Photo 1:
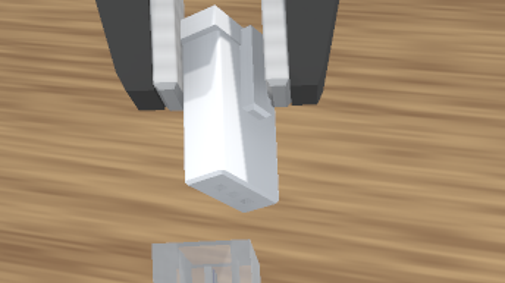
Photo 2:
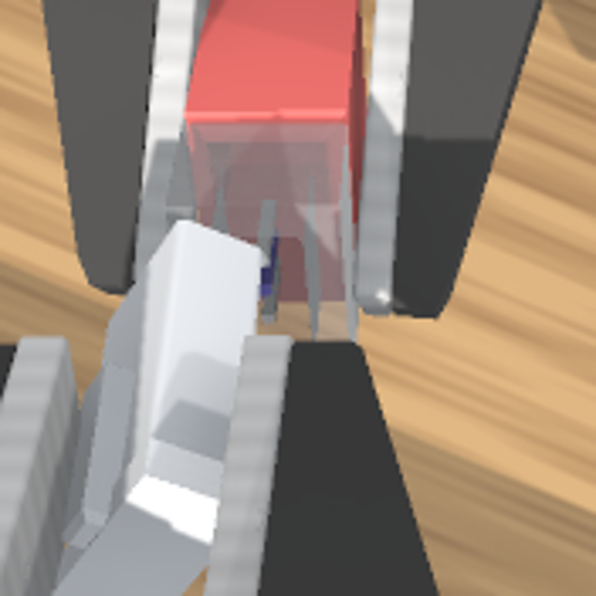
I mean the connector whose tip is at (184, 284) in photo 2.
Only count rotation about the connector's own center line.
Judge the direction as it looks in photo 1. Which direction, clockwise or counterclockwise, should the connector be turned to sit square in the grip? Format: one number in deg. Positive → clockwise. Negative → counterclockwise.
32
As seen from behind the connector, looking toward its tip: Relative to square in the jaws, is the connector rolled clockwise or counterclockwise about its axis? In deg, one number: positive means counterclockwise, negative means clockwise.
-32
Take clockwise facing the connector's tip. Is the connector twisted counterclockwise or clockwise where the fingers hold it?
Counterclockwise
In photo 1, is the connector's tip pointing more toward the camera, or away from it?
Toward
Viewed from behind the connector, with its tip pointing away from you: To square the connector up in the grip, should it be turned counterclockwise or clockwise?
Counterclockwise
